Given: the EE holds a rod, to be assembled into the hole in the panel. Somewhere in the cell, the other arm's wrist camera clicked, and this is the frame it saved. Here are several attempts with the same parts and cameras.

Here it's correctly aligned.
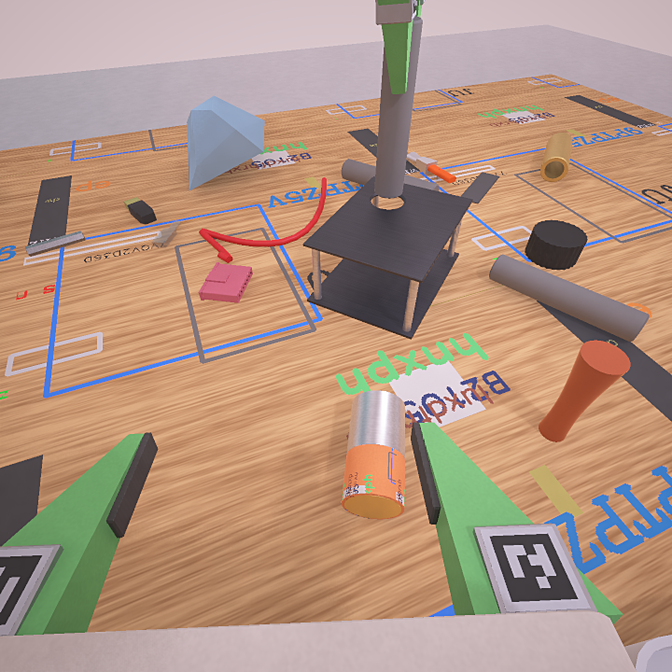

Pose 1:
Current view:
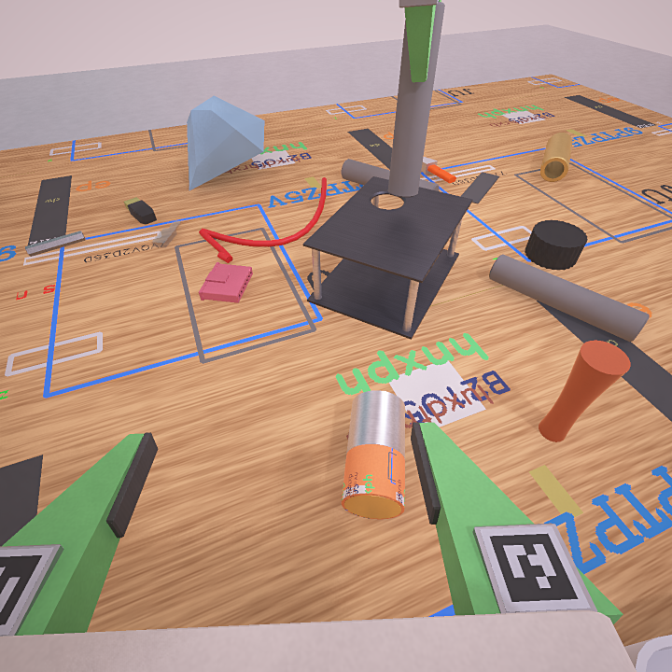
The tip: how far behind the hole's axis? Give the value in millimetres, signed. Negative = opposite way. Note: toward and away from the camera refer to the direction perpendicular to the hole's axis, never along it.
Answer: -15
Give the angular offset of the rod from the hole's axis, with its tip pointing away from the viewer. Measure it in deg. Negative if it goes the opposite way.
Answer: -11
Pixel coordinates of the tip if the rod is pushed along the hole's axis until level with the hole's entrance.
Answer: (400, 212)

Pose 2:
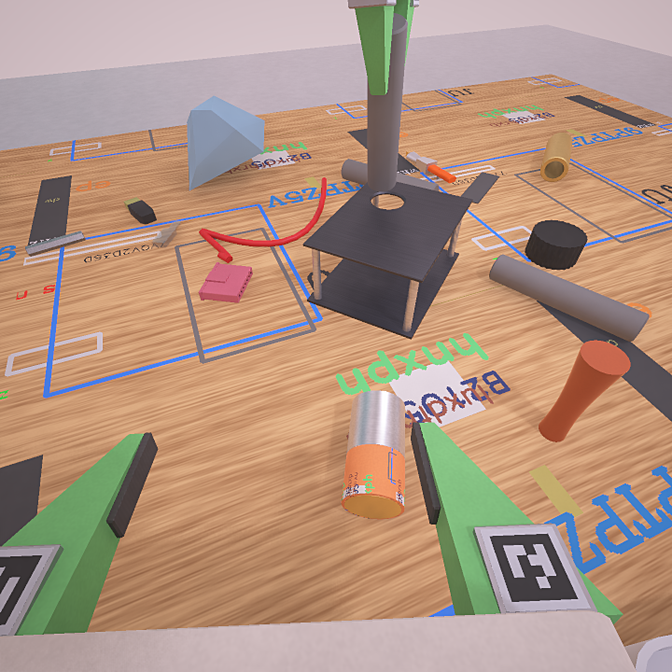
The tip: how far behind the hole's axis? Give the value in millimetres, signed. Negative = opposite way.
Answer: 1
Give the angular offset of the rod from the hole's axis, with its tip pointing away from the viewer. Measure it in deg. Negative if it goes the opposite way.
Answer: 16
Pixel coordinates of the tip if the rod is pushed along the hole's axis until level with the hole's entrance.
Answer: (380, 198)

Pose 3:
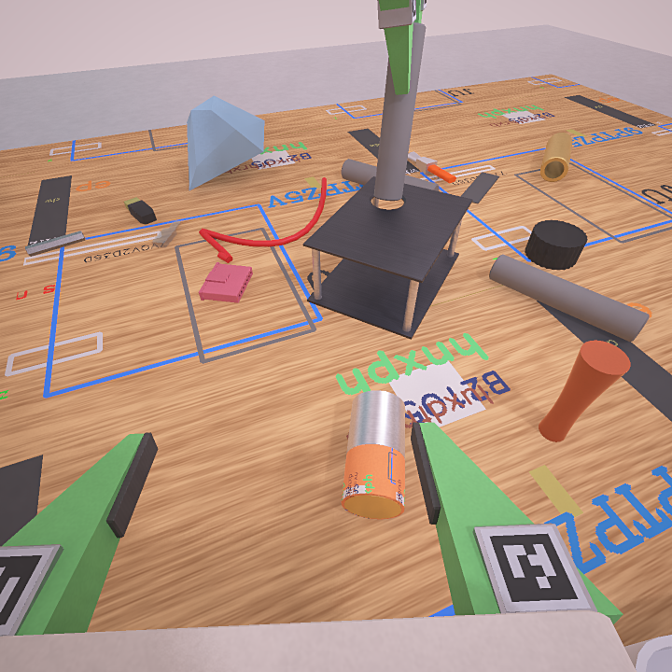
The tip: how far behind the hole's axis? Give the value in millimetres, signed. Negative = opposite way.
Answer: -3
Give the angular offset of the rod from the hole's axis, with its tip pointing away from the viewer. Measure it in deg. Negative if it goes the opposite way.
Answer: -16
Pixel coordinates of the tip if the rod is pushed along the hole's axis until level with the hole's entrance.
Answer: (387, 202)

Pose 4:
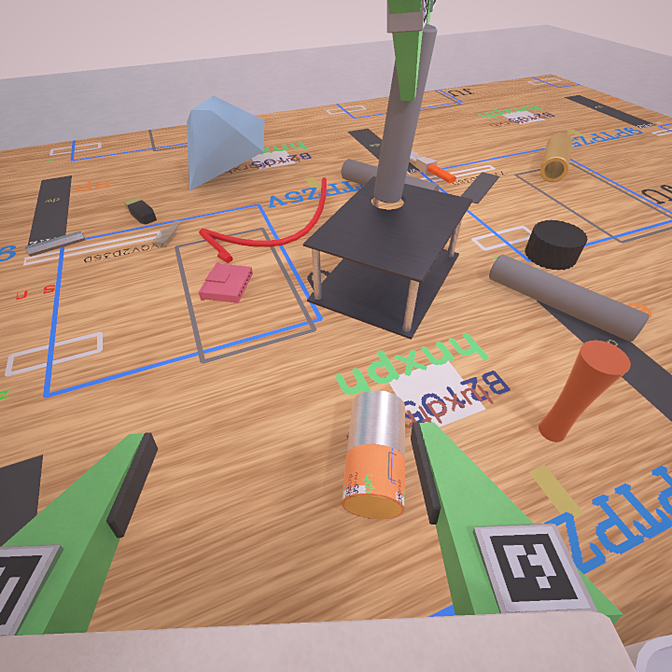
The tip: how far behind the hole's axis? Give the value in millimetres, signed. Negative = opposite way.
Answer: -2
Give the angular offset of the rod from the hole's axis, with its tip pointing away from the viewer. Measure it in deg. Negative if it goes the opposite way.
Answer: -1
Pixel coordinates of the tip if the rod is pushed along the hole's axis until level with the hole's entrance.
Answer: (386, 201)

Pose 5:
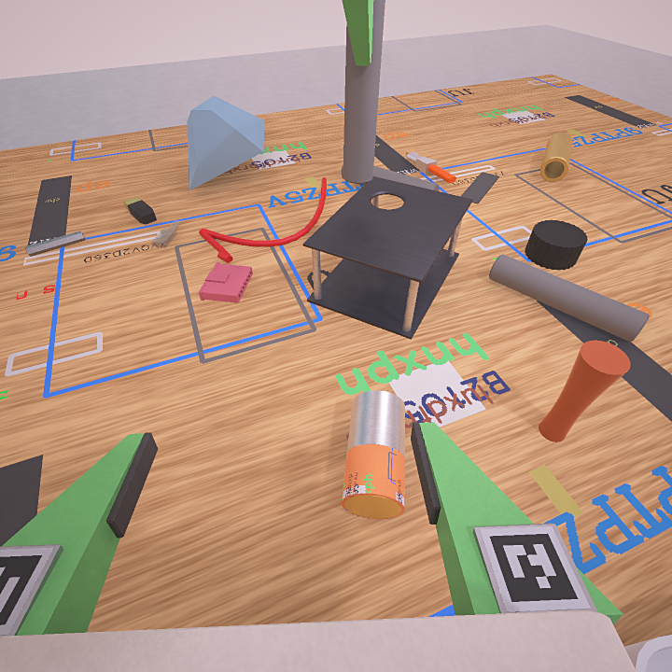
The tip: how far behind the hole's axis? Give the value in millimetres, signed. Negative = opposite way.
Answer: -12
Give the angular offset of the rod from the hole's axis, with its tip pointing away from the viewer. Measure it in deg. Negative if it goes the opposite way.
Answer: -6
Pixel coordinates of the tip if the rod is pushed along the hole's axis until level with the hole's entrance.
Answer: (356, 207)

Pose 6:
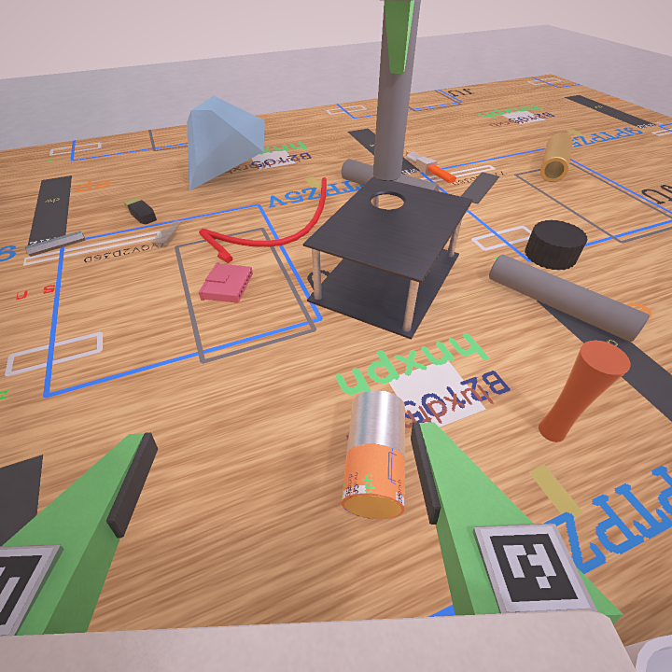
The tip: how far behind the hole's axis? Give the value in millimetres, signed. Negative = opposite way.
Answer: 10
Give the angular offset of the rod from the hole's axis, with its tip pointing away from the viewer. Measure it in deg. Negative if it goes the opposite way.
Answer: -1
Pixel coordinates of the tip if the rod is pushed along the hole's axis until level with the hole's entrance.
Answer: (385, 192)

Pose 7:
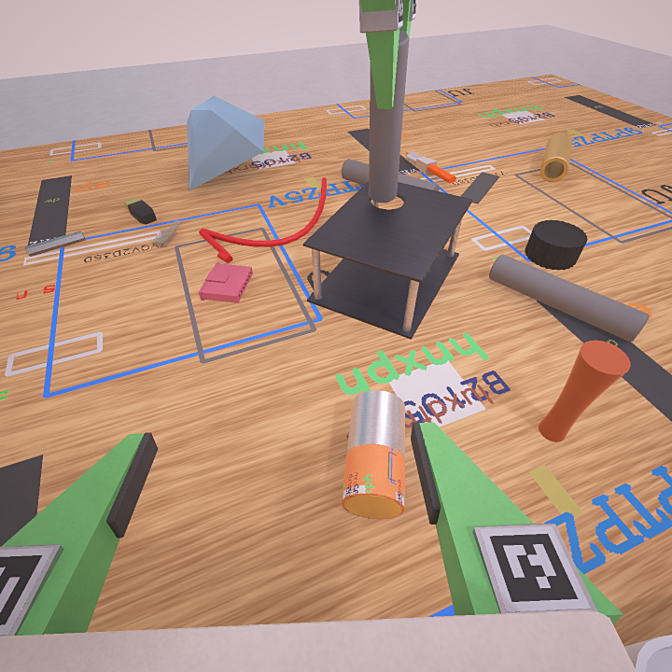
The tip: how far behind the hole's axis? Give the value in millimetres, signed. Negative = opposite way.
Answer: 1
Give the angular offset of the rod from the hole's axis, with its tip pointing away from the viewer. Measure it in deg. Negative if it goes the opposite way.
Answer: 12
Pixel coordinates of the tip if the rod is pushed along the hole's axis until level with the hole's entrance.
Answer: (382, 198)
